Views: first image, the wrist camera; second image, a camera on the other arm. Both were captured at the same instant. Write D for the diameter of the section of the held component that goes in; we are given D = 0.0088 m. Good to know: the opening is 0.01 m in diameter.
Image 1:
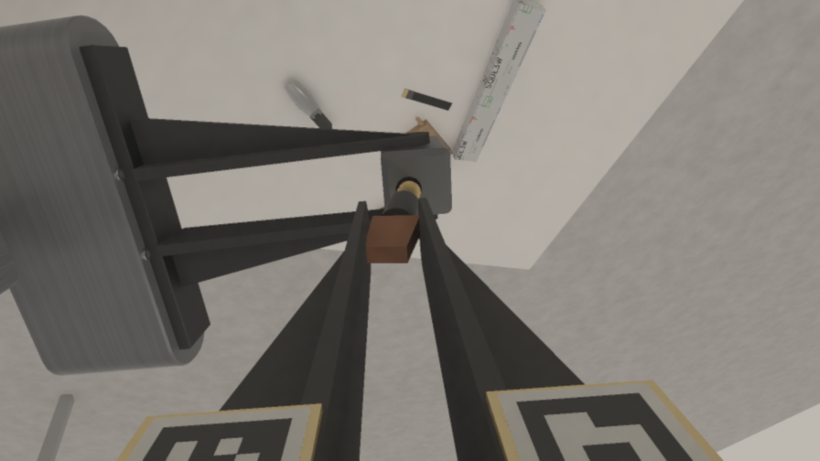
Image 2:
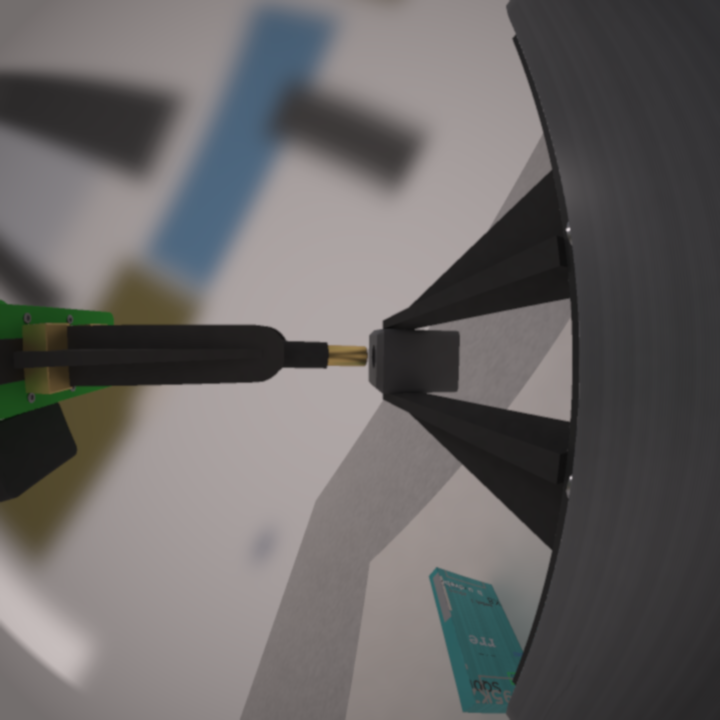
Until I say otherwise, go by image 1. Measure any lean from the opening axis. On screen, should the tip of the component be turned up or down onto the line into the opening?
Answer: down

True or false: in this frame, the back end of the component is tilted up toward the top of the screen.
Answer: False

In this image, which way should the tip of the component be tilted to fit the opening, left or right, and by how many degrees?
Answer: Left, 9 degrees

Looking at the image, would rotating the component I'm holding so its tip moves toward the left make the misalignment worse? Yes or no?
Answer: No

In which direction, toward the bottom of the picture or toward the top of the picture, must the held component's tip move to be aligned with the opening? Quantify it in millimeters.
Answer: up, 0.1 mm

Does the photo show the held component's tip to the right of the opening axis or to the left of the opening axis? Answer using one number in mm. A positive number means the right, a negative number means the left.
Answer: 0.0

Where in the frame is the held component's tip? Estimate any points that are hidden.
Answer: (409, 192)

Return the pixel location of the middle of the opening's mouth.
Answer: (408, 189)

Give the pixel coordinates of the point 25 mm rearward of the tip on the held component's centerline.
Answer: (401, 213)

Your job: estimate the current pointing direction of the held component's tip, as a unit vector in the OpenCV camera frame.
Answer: [0.11, -0.36, 0.93]

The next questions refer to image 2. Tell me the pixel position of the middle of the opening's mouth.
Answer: (373, 356)

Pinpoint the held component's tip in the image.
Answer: (364, 356)

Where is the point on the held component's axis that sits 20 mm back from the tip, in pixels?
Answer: (318, 355)

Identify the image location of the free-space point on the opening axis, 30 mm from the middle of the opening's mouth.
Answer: (302, 356)

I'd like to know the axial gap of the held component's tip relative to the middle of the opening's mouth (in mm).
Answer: 3.7 mm

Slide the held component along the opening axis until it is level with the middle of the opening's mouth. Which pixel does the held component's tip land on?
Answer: (373, 356)

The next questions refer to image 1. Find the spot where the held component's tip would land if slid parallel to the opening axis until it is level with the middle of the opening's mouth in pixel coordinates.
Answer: (408, 189)
